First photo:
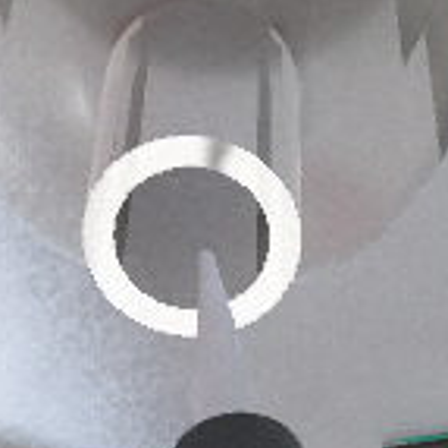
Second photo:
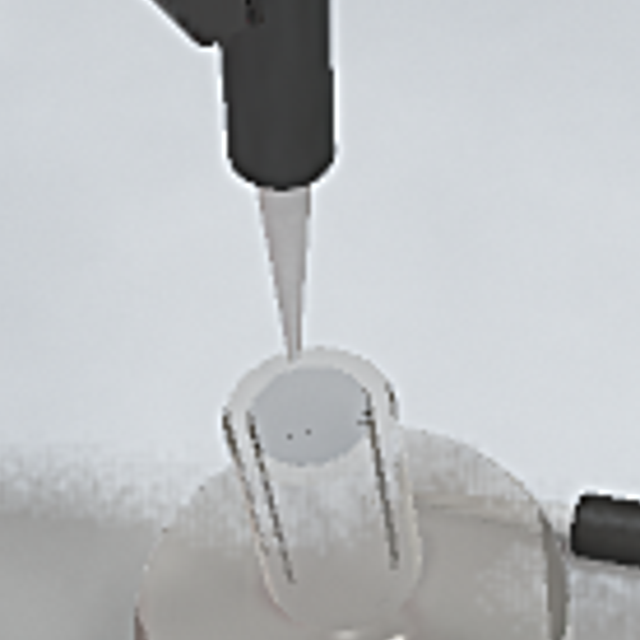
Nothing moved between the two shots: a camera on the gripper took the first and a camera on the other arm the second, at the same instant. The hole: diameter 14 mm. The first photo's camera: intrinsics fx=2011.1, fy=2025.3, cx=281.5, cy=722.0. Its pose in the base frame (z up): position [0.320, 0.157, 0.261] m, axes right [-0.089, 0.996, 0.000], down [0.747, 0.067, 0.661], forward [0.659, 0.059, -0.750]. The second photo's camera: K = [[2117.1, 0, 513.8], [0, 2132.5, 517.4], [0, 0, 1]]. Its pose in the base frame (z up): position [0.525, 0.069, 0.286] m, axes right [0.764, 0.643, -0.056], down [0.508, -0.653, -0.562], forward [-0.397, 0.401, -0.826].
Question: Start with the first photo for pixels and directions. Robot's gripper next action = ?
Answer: Tilt the grasped object's rear end 6° to the left and 2° toward the viewer, pivoting on its leading end. Then guide it straight in.
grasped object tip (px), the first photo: (206, 255)
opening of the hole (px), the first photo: (191, 239)
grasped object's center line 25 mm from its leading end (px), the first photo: (230, 428)
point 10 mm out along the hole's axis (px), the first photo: (187, 296)
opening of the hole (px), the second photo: (309, 415)
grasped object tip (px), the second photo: (293, 358)
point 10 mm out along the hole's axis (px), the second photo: (297, 359)
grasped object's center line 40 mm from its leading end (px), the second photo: (277, 77)
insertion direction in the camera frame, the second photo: [0.06, 0.56, 0.83]
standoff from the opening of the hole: 7.0 mm
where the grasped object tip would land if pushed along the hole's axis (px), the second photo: (302, 397)
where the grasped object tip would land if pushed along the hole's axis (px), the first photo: (208, 216)
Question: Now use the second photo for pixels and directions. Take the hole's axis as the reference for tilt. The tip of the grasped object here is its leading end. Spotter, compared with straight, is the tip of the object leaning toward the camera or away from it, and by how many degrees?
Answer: Toward the camera, 2°
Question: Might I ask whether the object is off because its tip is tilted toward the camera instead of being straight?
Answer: Yes
